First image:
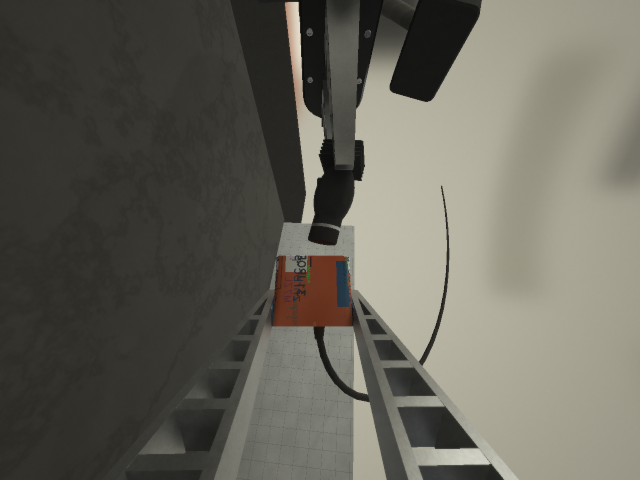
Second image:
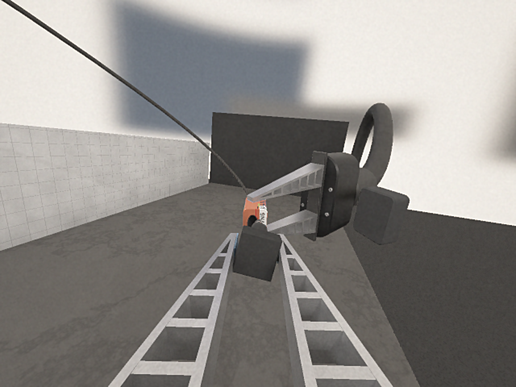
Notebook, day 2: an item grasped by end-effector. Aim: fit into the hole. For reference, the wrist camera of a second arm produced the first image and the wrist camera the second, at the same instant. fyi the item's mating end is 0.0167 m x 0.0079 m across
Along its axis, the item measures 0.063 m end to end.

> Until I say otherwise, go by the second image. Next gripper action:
Tilt the item's rear end 14 degrees further from the camera, pivoting on its tip. Turn it 14 degrees anticlockwise, as seen from its rear end. Move the item 0.0039 m to the left and 0.0015 m further from the camera. Then slide it straight in.

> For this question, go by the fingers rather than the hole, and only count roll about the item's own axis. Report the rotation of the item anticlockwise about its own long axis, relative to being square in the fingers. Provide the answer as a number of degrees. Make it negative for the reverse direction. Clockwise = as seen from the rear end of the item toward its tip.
-14
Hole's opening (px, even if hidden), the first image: (319, 261)
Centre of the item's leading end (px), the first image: (321, 242)
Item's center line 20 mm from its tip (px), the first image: (329, 210)
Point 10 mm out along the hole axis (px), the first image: (318, 244)
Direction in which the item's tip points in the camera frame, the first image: [-0.24, 0.91, -0.33]
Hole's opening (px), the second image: (252, 224)
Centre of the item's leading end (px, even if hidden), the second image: (256, 228)
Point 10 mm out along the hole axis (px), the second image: (252, 229)
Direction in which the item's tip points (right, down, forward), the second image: [-0.01, -0.07, 1.00]
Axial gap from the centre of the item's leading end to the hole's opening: 0.0101 m
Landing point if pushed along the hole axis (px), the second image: (256, 222)
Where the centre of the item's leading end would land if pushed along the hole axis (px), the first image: (321, 260)
